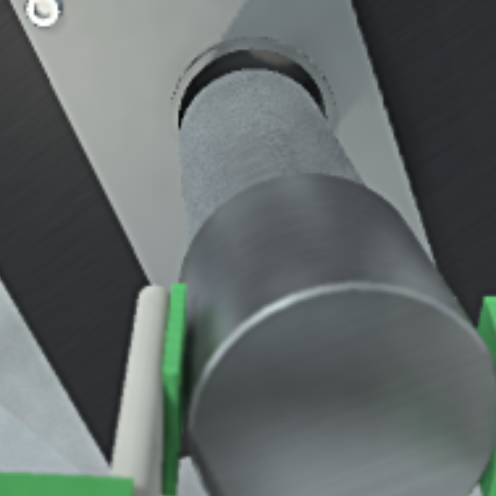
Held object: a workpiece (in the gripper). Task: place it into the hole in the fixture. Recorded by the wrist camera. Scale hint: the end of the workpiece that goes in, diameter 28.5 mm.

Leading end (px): [252, 144]
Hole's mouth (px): [252, 122]
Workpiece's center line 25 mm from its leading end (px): [265, 184]
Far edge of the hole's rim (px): [253, 189]
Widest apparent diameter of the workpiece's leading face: 149 px
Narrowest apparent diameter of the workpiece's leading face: 143 px
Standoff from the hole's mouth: 8.3 mm
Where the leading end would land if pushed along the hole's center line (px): [251, 127]

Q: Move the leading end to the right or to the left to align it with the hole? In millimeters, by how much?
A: 0.1 mm right

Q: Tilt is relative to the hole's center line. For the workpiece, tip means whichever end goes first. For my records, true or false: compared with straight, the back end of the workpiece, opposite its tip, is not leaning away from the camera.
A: True

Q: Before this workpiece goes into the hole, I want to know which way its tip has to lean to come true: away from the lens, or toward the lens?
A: Toward the lens

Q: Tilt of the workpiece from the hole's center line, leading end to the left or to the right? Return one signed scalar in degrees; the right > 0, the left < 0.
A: -5

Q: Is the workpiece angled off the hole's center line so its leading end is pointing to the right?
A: No

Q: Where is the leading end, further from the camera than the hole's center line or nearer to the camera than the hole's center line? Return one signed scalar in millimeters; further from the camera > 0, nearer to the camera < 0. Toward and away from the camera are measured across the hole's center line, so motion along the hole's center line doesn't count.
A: 1.1
